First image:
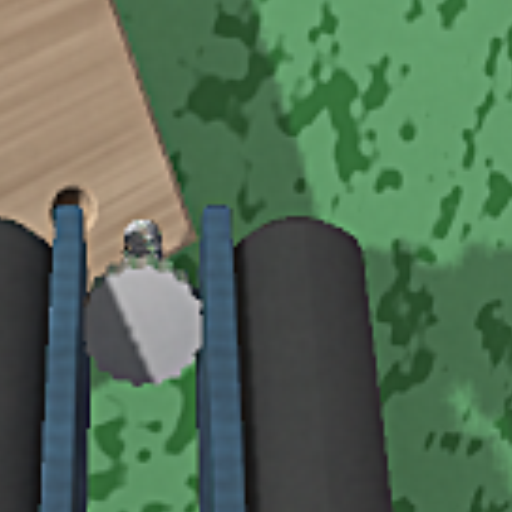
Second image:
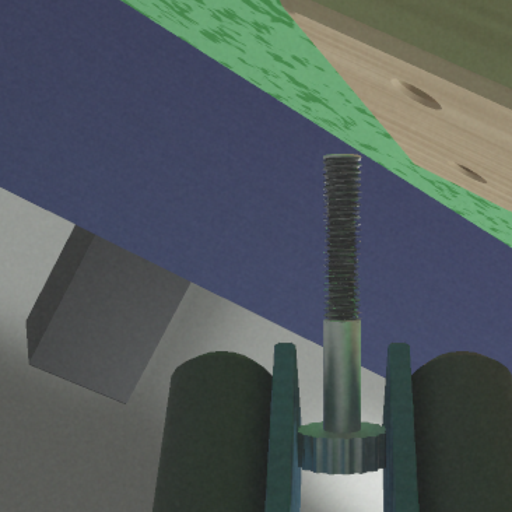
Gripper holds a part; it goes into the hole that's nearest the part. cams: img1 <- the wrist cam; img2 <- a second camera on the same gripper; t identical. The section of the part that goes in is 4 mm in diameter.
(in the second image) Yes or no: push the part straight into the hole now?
No. Swing the part's rear end 28.9° left, pivoting on its tip. Move the part 3.6 mm right and 1.4 mm away from the camera. Then push it straight in.
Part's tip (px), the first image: (142, 237)
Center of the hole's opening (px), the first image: (74, 210)
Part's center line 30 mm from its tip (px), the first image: (142, 322)
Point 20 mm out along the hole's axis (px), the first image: (166, 249)
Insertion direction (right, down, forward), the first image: [-0.48, -0.19, 0.86]
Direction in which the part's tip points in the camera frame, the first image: [0.00, -0.21, 0.98]
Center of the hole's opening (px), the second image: (416, 94)
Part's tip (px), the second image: (342, 155)
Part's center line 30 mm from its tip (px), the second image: (342, 450)
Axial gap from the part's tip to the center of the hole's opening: 9.1 mm
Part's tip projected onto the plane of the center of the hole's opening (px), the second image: (386, 73)
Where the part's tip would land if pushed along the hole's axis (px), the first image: (103, 220)
